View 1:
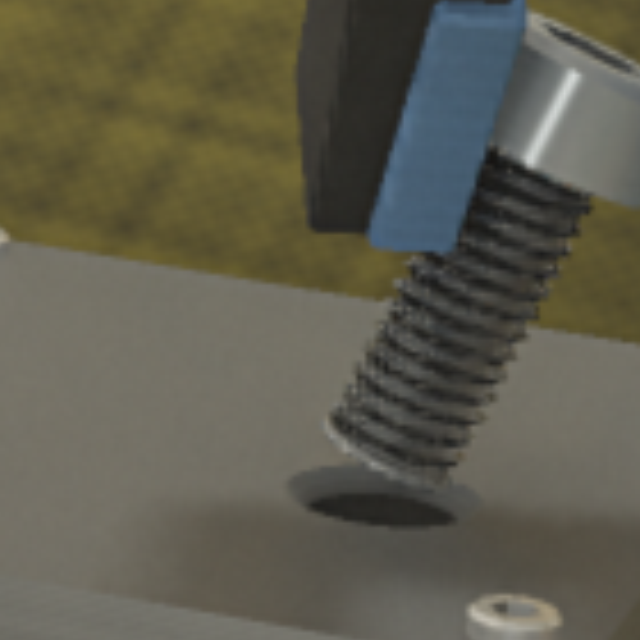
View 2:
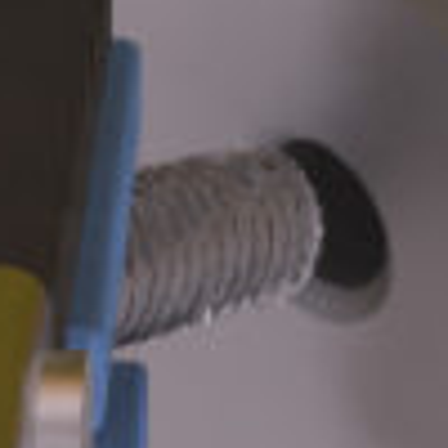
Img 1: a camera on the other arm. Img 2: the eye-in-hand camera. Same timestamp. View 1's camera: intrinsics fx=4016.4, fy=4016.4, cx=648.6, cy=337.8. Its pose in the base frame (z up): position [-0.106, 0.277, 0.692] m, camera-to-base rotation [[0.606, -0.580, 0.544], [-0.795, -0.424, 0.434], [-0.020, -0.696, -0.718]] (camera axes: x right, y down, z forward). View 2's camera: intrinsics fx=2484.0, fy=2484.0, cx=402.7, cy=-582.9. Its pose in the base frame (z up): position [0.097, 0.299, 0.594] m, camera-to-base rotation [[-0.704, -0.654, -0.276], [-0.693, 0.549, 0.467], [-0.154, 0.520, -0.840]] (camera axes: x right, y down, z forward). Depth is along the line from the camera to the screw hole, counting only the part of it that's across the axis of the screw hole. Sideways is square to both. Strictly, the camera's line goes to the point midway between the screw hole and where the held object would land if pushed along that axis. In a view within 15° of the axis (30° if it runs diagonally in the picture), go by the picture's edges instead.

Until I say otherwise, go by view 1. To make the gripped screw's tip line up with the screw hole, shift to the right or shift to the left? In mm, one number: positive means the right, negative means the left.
0

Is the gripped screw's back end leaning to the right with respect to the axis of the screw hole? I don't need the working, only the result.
yes

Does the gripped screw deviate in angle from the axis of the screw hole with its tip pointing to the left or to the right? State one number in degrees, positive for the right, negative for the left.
-21

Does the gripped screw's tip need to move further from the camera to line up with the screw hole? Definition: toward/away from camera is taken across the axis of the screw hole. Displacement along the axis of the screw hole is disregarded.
no

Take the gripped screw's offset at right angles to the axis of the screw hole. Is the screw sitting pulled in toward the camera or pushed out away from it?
Pushed out away from the camera, 2 mm.

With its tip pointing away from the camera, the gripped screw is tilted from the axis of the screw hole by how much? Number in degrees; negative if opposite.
-4
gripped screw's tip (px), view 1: [383, 459]
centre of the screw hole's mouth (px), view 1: [384, 495]
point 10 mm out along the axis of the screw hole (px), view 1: [398, 353]
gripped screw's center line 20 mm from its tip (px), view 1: [517, 199]
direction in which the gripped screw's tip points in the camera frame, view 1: [-0.46, 0.87, 0.15]
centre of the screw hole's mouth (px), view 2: [309, 225]
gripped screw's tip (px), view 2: [262, 223]
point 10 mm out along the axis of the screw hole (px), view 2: [202, 306]
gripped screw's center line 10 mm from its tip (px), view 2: [160, 246]
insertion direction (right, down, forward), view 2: [0.61, -0.24, 0.75]
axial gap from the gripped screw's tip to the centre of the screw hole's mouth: 2 mm
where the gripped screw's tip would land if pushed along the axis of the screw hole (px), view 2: [281, 209]
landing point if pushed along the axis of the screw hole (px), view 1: [381, 484]
